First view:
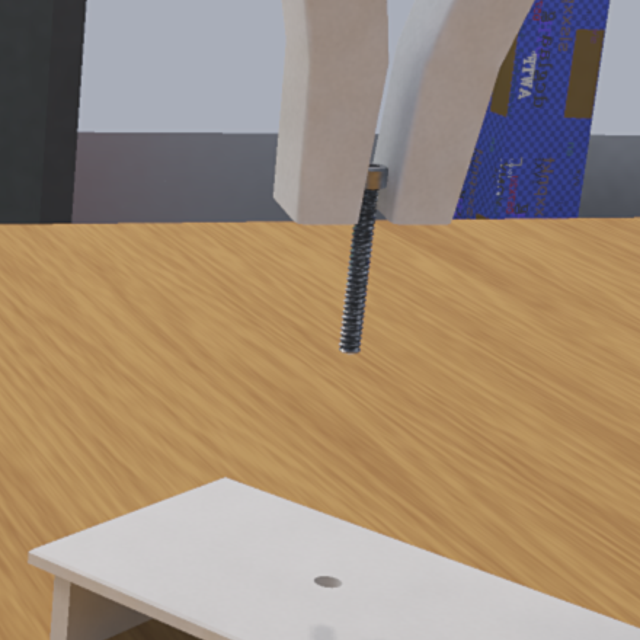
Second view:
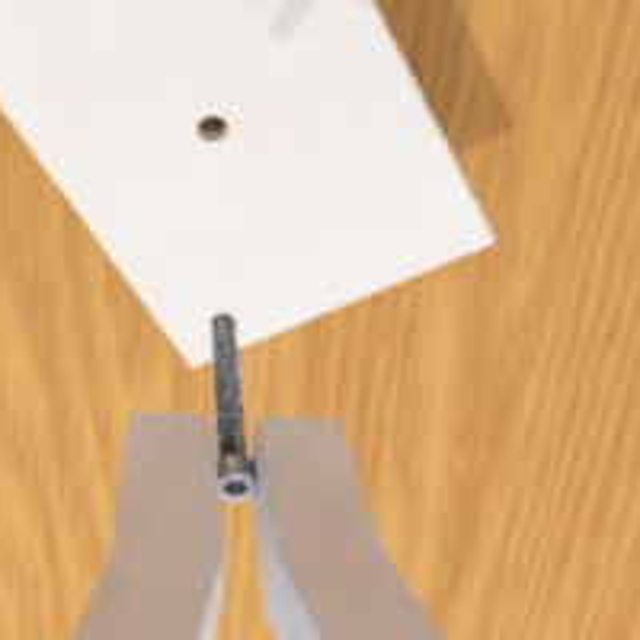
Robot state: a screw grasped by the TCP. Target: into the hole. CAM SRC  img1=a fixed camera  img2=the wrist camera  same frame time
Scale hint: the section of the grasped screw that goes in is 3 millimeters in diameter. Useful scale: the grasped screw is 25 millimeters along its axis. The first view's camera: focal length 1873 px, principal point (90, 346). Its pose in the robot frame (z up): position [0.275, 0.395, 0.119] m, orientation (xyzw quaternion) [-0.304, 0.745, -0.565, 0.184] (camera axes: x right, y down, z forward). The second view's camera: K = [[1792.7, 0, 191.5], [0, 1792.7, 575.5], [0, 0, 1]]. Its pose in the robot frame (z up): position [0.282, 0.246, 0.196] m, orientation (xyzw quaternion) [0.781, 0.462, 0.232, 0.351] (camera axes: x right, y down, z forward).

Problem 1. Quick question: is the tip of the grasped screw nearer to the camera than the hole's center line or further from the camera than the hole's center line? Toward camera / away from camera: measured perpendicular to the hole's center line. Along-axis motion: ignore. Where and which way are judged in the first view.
Further
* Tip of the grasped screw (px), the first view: (349, 351)
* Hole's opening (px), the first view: (327, 581)
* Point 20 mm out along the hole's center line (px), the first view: (344, 444)
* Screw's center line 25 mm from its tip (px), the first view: (370, 165)
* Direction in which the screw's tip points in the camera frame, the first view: [-0.07, 0.95, 0.29]
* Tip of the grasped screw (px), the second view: (223, 321)
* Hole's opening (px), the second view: (212, 129)
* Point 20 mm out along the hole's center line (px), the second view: (220, 235)
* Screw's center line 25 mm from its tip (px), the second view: (235, 488)
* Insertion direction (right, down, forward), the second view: [-0.04, -0.76, 0.65]
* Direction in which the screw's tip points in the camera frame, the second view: [-0.04, -0.76, 0.65]
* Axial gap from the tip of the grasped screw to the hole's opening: 32 mm
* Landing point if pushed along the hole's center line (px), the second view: (210, 142)
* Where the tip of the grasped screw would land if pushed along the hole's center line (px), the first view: (323, 575)
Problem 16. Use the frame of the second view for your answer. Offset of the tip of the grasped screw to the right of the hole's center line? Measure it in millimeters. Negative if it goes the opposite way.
0
